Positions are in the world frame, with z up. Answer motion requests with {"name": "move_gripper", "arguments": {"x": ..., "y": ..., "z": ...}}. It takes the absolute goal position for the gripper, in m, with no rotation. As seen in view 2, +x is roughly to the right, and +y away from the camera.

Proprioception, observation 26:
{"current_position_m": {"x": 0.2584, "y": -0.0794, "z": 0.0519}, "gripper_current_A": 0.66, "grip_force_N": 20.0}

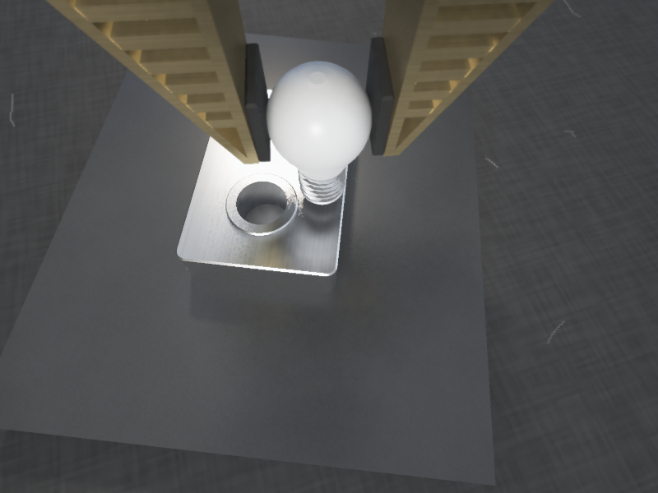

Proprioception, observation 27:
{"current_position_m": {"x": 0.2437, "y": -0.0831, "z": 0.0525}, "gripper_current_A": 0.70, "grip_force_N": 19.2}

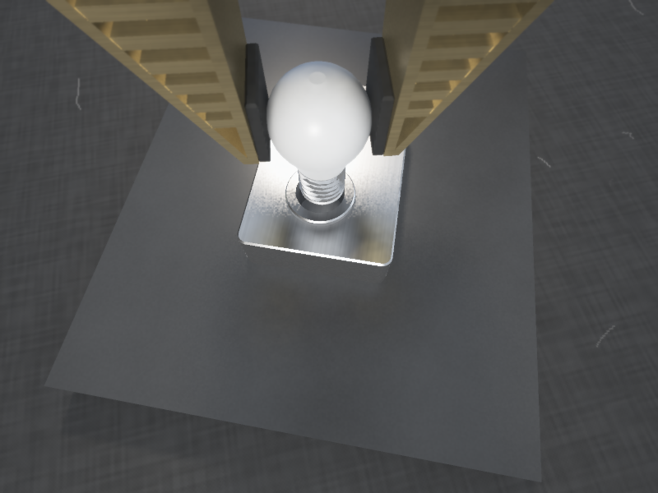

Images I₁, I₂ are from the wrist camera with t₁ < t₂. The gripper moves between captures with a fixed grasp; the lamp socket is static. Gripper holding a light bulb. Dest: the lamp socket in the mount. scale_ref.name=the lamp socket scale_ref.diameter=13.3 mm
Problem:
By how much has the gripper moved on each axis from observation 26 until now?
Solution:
{"x": -0.0147, "y": -0.0037, "z": 0.0006}
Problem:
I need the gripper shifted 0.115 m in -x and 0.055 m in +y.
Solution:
{"name": "move_gripper", "arguments": {"x": 0.1287, "y": -0.0281, "z": 0.0525}}
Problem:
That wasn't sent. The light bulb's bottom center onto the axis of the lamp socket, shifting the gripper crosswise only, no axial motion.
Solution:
{"name": "move_gripper", "arguments": {"x": 0.2431, "y": -0.0832, "z": 0.0525}}
